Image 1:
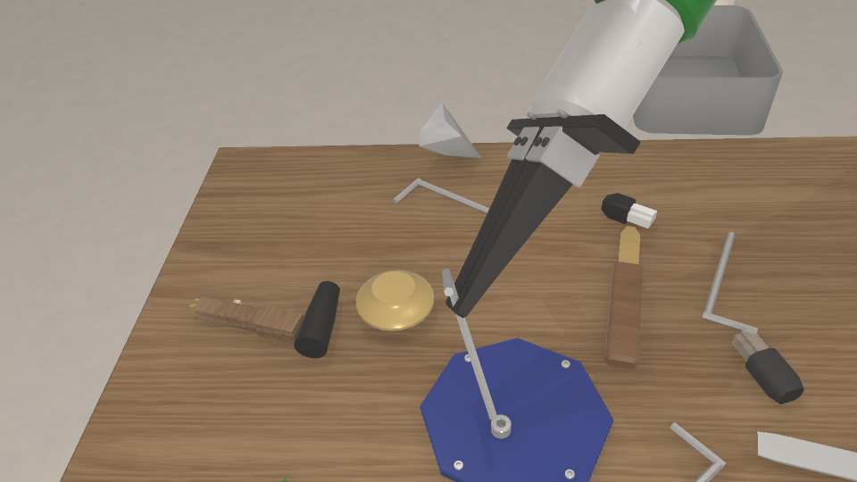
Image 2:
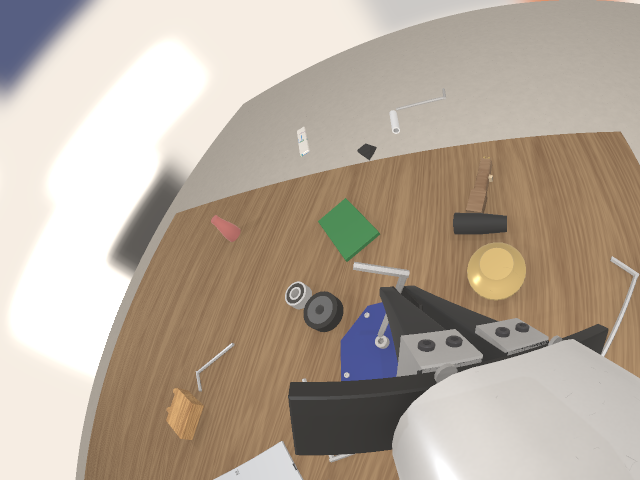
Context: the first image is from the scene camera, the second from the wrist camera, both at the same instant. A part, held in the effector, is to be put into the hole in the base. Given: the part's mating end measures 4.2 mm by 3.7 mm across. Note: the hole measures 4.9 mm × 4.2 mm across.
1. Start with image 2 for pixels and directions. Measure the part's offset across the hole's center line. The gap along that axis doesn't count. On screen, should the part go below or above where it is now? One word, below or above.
below

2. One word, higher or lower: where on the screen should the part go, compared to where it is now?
lower

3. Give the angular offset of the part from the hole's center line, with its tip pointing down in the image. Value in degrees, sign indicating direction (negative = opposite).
6.6

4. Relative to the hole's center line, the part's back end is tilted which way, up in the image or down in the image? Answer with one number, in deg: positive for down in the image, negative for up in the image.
-6.6

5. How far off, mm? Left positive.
-2 mm

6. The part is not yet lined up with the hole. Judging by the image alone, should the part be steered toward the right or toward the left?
Toward the left

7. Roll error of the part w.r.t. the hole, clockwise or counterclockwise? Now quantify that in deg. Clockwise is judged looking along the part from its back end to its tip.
Hard to tell from this view: somewhere between 4.0° clockwise and 26.0° counterclockwise. A closer look or another angle would help.
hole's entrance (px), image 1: (501, 422)
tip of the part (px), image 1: (493, 417)
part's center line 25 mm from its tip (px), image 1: (478, 371)
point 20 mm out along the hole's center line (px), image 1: (501, 399)
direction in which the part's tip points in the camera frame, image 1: [0.30, 0.92, 0.24]
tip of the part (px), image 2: (380, 335)
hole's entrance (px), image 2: (380, 340)
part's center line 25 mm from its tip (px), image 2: (386, 319)
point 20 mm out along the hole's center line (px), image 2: (370, 334)
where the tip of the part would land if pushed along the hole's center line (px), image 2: (382, 336)
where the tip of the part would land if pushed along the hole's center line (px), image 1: (493, 422)

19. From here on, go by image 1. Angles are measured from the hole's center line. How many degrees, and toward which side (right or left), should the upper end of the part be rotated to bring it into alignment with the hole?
17.6° to the right
